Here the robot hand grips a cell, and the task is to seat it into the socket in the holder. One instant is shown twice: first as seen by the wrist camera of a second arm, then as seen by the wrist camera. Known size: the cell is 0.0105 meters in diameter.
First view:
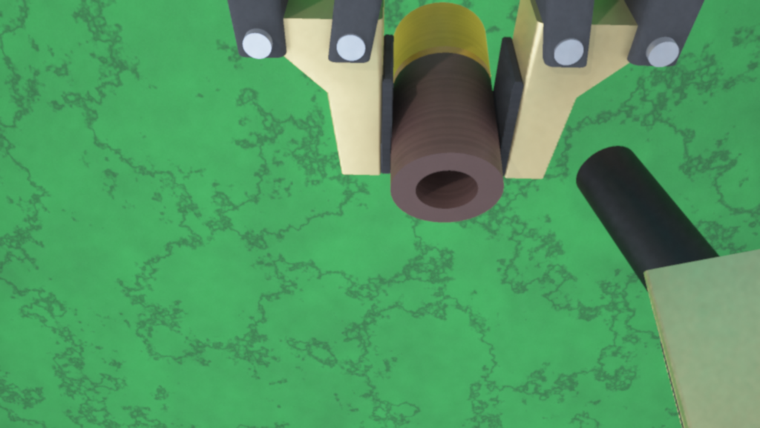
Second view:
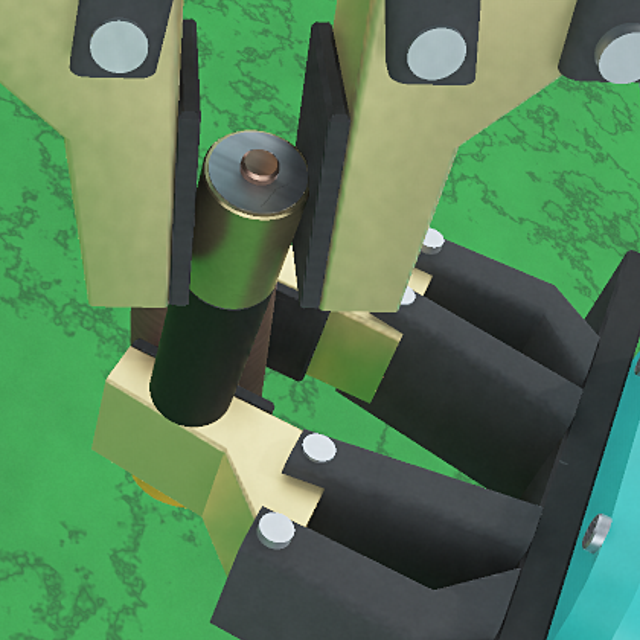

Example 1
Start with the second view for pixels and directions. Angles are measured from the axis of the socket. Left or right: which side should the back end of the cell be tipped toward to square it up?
Left
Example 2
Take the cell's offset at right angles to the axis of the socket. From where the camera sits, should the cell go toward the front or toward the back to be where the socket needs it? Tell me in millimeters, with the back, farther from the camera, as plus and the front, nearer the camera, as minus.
+27 mm
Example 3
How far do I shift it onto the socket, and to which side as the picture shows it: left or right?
1 mm to the right
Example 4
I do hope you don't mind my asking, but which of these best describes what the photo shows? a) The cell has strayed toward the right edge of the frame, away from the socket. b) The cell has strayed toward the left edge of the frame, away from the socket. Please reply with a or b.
b
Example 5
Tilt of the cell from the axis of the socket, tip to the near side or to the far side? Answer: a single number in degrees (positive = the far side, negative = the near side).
15.7
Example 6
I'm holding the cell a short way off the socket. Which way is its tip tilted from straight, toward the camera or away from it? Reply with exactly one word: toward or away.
away
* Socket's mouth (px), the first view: x=446, y=190
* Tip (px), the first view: x=604, y=169
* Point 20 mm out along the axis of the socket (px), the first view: x=451, y=286
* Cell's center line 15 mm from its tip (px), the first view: x=650, y=230
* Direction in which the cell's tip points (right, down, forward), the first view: [-0.19, -0.67, 0.72]
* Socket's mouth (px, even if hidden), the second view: x=205, y=264
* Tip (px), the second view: x=190, y=391
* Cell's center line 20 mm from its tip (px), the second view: x=216, y=306
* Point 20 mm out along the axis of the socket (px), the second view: x=214, y=145
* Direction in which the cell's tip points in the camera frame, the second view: [-0.11, 0.46, 0.88]
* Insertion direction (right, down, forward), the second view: [-0.02, 0.69, 0.72]
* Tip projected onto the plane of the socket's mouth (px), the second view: x=189, y=403
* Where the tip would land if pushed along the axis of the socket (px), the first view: x=602, y=159
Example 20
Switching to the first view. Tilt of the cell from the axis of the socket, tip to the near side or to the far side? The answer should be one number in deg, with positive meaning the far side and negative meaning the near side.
8.0
